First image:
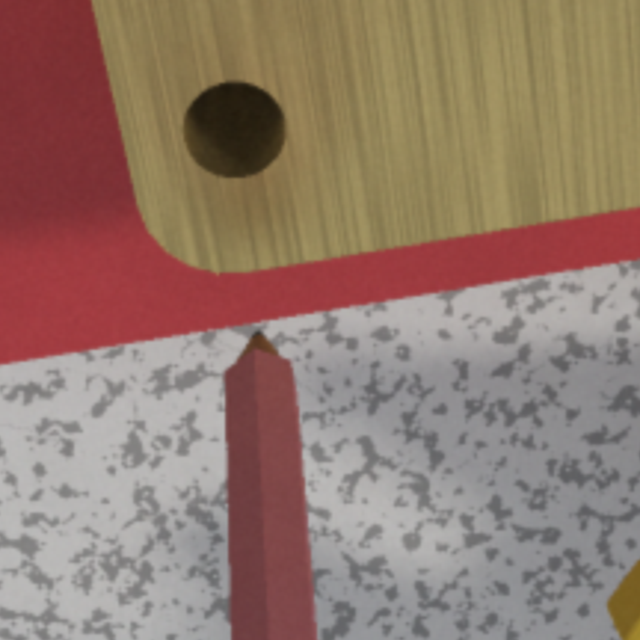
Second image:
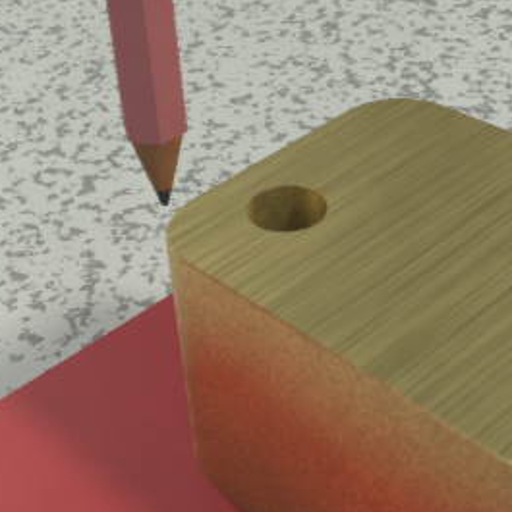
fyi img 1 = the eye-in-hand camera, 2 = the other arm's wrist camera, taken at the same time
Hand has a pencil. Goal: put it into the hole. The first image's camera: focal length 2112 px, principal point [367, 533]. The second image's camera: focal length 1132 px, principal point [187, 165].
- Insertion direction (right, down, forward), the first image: [-0.08, -0.56, 0.82]
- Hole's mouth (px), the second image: [286, 208]
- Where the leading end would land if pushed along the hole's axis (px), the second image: [174, 269]
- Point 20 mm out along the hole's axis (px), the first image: [241, 211]
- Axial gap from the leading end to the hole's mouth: 10.3 mm
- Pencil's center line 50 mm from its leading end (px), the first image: [272, 596]
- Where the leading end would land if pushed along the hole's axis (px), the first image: [254, 289]
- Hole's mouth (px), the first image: [234, 130]
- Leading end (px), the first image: [258, 333]
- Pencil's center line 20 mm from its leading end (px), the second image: [146, 60]
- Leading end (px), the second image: [165, 204]
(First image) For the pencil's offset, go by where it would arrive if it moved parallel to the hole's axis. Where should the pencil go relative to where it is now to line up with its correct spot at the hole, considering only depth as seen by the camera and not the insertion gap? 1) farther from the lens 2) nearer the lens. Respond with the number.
2
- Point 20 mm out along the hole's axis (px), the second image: [278, 80]
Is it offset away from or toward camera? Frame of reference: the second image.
Toward
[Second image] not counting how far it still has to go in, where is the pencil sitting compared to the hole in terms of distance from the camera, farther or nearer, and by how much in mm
nearer, 11.4 mm
